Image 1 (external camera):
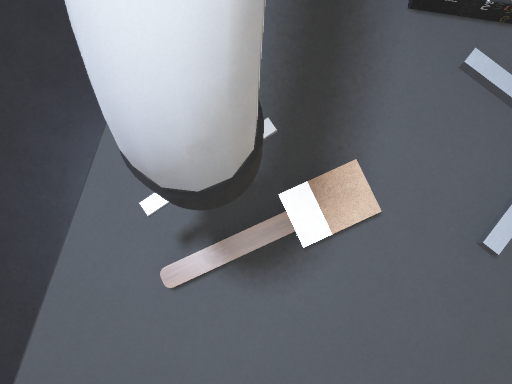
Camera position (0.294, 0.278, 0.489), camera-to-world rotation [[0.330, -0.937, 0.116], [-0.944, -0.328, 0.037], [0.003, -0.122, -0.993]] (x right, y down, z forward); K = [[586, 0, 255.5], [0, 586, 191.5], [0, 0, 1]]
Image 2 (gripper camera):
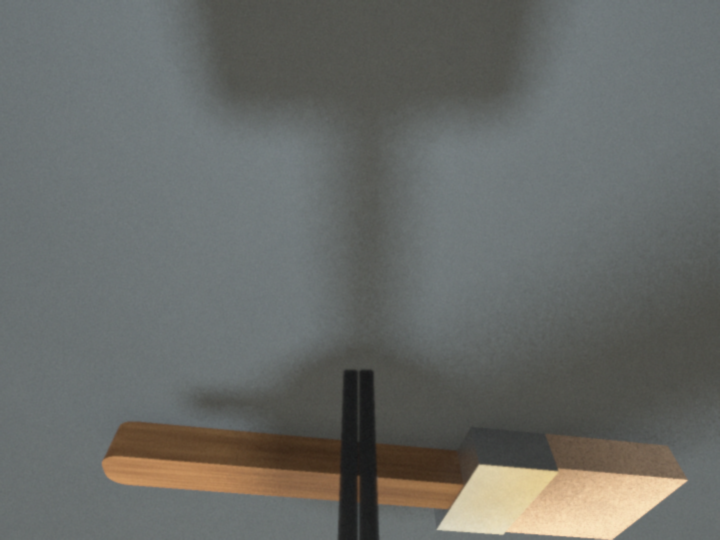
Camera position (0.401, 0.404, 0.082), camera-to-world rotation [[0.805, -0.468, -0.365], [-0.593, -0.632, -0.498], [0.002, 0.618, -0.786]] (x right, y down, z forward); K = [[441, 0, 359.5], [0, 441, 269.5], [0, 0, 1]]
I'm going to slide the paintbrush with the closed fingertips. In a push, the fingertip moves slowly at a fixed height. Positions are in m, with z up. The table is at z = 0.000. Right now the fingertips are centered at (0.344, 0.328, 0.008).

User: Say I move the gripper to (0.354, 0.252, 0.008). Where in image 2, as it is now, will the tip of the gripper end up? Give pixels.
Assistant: (512, 482)

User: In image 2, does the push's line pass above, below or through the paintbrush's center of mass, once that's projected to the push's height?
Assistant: Above it

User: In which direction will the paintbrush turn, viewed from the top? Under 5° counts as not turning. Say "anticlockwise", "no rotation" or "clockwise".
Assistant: clockwise
